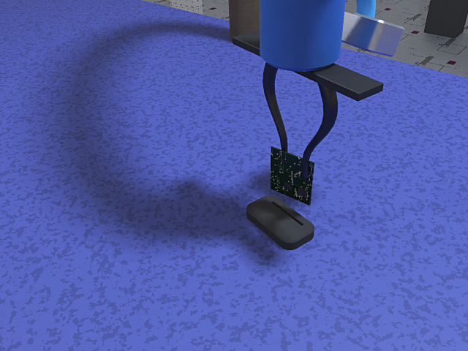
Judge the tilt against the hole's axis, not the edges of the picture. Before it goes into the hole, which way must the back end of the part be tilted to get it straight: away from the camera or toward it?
The back end must be tilted 6° away from the camera.
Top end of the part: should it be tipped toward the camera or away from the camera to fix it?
away
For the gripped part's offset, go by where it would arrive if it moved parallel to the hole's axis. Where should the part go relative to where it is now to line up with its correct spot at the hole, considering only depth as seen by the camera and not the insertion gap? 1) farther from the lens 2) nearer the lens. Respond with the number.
2
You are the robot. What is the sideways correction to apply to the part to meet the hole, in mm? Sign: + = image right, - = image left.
-2 mm
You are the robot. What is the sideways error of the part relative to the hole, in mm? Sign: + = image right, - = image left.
+2 mm
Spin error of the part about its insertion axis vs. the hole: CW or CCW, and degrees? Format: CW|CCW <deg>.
CCW 19
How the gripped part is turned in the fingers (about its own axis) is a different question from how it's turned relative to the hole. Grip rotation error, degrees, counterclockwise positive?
+19°
